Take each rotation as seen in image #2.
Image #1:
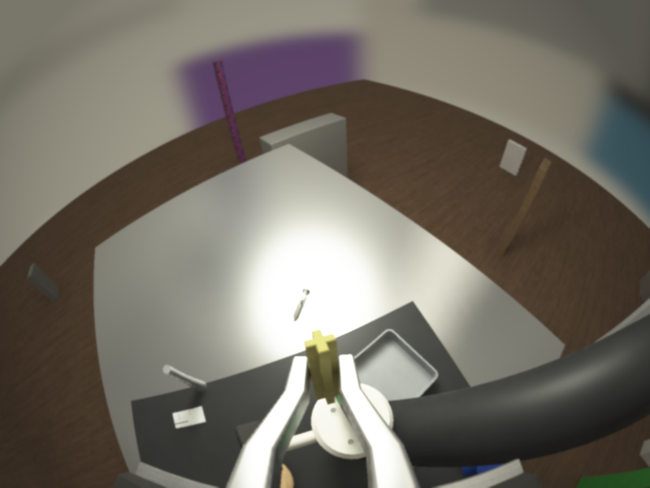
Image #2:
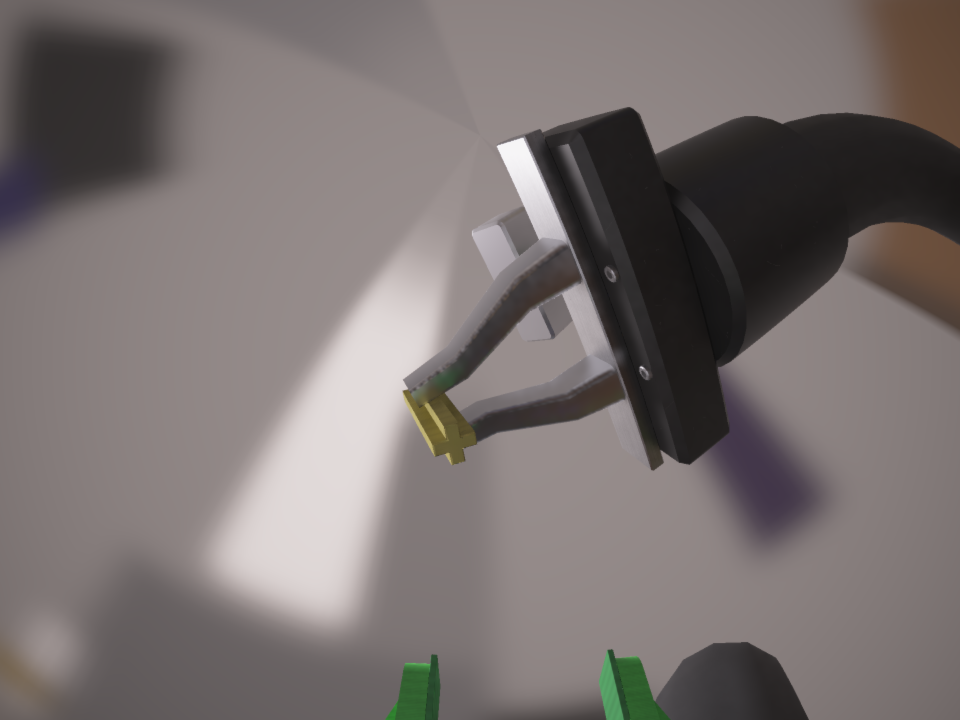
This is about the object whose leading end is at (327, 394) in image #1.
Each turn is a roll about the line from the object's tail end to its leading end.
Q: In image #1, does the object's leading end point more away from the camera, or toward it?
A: Away
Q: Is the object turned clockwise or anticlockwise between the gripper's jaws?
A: Clockwise
